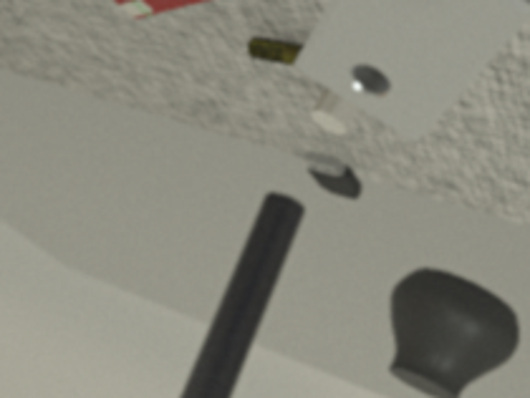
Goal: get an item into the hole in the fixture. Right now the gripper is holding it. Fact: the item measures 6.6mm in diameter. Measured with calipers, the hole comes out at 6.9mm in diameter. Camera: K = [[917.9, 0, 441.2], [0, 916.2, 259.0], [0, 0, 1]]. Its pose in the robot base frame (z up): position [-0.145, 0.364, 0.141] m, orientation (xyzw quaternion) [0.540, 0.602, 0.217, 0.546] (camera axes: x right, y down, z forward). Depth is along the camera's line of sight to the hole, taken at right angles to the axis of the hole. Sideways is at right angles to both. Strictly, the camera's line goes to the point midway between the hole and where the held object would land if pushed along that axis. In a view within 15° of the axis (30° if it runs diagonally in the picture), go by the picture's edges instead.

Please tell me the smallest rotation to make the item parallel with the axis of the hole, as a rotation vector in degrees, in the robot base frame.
[3, -6, 1]
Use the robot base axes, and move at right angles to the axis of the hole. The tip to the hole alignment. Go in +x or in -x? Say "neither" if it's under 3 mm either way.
neither
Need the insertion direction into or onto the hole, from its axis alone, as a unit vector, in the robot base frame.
[0.16, -0.11, -0.98]
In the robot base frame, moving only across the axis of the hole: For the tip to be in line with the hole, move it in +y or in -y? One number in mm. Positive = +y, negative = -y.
2.3
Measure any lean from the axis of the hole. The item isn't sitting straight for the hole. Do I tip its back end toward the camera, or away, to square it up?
Toward
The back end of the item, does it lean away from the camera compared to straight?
Yes
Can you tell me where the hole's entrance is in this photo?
[370, 81]
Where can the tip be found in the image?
[285, 203]
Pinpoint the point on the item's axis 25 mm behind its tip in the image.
[223, 354]
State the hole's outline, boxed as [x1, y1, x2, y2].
[351, 65, 389, 96]
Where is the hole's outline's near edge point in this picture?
[376, 70]
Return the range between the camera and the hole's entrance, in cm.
15.6 cm
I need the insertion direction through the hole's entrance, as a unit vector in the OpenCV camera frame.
[0.35, -0.80, 0.49]
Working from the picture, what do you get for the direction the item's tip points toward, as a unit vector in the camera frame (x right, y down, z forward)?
[0.28, -0.87, 0.41]
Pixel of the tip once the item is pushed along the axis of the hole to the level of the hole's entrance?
[356, 75]
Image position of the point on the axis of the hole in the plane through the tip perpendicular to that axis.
[299, 210]
